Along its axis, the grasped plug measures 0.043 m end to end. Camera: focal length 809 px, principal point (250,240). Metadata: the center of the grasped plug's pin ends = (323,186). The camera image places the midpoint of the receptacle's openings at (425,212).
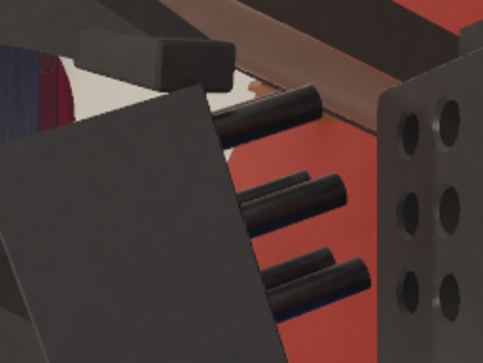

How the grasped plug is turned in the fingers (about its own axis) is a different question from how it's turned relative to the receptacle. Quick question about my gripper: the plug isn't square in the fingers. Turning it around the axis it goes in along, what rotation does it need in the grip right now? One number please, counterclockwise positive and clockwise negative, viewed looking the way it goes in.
-11.4°
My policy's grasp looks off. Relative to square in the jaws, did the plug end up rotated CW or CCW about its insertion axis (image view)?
CCW
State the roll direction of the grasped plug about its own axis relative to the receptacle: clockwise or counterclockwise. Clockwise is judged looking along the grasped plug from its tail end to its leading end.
clockwise
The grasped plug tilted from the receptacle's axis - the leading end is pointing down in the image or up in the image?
up
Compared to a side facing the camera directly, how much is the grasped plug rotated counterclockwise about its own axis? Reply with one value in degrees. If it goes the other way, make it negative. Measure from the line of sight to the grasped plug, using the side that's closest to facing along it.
-9.6
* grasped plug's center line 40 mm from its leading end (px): (45,283)
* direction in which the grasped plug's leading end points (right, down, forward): [0.92, -0.33, 0.23]
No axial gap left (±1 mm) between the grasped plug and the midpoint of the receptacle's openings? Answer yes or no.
no
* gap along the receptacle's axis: 15.5 mm
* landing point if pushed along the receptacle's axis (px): (424,188)
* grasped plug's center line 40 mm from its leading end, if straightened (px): (27,181)
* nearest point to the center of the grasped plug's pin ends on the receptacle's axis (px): (324,211)
